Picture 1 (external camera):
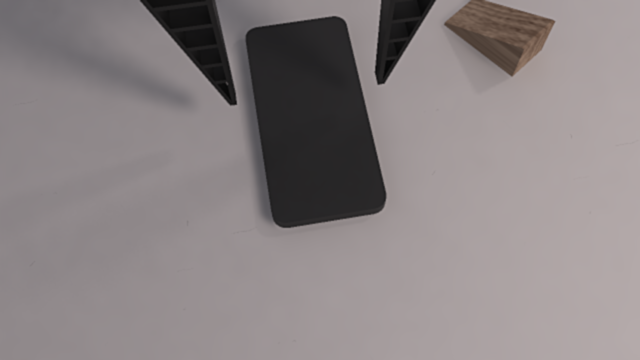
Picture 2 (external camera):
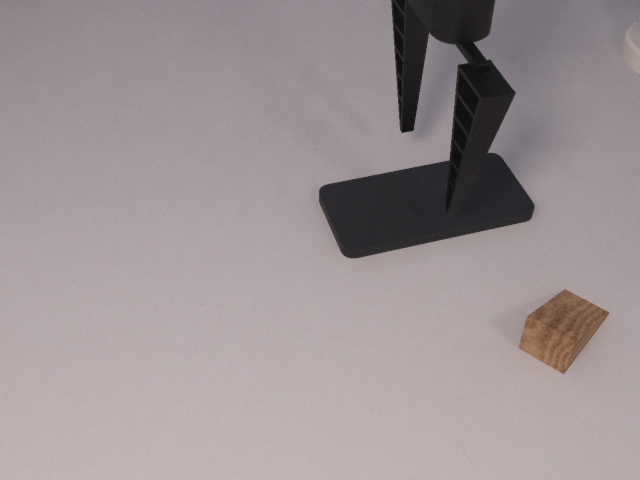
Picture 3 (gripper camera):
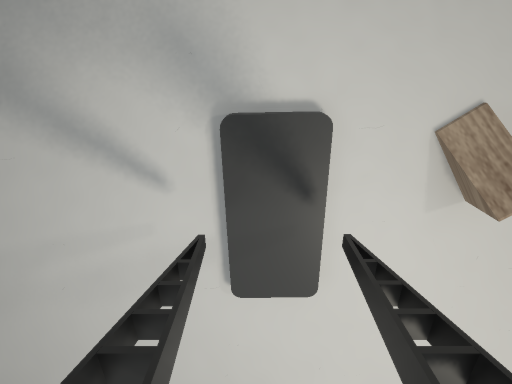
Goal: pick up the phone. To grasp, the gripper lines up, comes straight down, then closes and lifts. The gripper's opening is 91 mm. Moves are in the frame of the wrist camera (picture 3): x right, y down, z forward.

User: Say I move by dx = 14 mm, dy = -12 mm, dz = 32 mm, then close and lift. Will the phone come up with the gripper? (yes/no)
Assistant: no

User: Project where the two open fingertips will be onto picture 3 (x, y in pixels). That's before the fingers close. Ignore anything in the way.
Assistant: [231, 218] and [347, 218]

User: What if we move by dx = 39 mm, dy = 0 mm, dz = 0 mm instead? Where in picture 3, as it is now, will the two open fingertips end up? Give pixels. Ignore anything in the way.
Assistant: [263, 240] and [401, 240]

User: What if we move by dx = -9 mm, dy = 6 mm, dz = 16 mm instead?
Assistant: [197, 244] and [323, 244]
